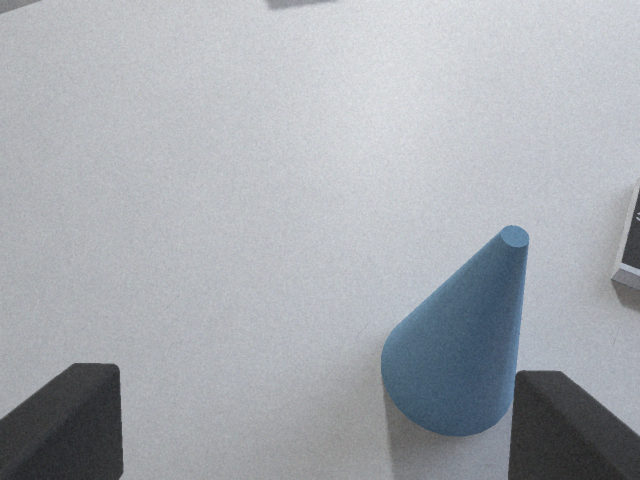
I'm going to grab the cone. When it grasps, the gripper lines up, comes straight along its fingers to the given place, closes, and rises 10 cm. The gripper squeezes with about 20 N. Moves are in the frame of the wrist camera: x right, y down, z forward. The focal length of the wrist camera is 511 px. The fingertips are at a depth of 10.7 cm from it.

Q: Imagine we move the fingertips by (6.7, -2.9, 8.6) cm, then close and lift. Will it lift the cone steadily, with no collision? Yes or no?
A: Yes
